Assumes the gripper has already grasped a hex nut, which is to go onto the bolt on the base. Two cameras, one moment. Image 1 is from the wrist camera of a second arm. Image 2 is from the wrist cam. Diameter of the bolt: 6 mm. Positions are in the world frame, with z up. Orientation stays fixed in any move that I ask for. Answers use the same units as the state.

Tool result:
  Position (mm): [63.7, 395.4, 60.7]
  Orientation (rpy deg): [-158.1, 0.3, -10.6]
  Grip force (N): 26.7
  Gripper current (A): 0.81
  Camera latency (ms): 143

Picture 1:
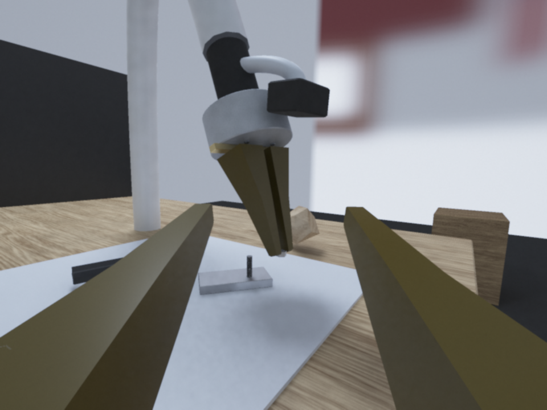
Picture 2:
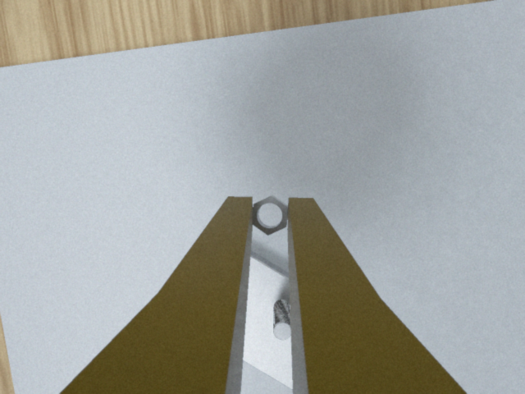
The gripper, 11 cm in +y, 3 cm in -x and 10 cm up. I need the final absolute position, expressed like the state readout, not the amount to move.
[33.7, 505.4, 160.7]
